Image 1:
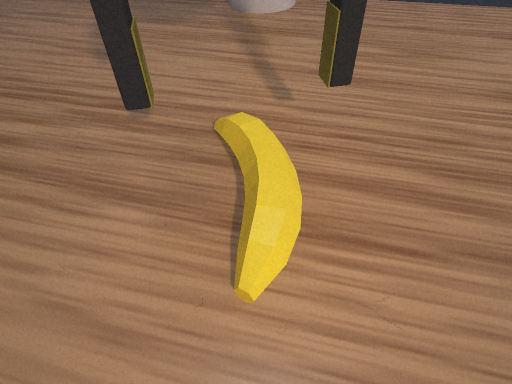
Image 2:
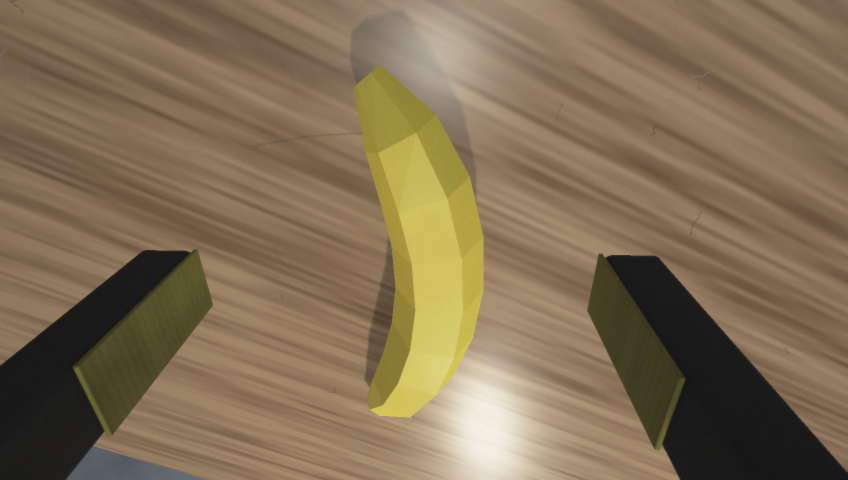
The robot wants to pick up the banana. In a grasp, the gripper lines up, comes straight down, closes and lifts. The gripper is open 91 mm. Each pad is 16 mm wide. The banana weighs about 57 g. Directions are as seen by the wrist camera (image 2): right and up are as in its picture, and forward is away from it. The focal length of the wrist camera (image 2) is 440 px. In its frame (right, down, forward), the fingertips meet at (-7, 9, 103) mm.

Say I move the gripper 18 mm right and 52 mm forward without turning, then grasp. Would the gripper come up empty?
No
